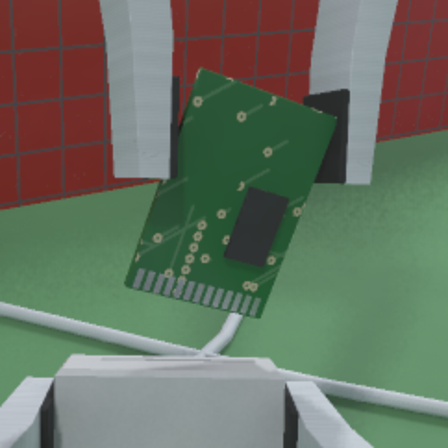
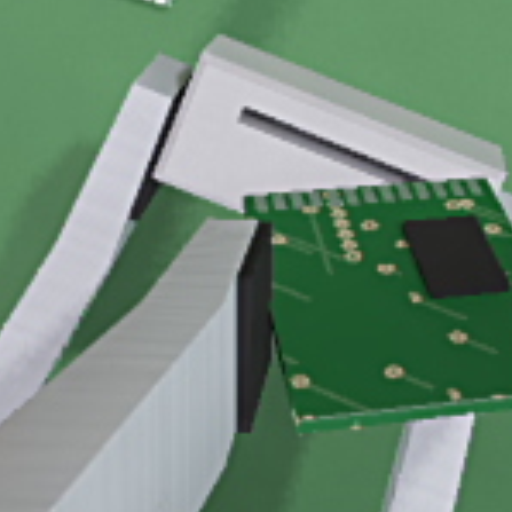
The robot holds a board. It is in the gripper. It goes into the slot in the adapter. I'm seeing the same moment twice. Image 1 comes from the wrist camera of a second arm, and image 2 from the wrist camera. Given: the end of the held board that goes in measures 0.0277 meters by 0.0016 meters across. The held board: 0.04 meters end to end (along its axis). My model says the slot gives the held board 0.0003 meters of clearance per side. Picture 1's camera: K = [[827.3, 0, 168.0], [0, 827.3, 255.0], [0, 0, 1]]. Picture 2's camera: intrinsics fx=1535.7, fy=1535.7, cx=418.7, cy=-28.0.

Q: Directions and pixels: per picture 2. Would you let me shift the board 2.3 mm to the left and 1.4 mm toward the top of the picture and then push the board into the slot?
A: No. Swing the board's rear end 13° to the left and 16° toward the top of the picture, pivoting on its leading end. Roll it 22° clockwise, as seen from its rear end. Then make that move, and guide it straight in.
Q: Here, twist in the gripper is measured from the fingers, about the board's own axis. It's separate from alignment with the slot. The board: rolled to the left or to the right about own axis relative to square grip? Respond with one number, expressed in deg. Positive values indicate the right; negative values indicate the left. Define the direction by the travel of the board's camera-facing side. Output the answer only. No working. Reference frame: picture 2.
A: +1
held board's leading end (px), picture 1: (193, 302)
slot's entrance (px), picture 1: (178, 360)
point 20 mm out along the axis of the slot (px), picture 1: (180, 251)
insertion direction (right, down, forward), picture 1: [-0.02, 1.00, 0.04]
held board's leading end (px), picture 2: (366, 191)
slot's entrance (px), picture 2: (350, 157)
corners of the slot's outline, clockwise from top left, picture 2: (243, 105), (463, 193), (457, 210), (236, 121)
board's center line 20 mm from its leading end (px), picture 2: (404, 288)
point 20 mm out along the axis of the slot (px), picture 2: (340, 198)
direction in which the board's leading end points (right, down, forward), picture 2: [-0.22, -0.36, 0.90]
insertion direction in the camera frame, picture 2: [0.01, -0.10, 1.00]
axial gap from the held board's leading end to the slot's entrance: 10.7 mm
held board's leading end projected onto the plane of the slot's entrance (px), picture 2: (369, 169)
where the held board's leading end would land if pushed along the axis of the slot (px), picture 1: (192, 360)
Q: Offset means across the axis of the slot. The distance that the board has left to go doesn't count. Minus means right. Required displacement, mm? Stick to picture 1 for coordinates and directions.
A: 2.7 mm
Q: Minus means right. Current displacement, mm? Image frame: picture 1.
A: -2.7 mm
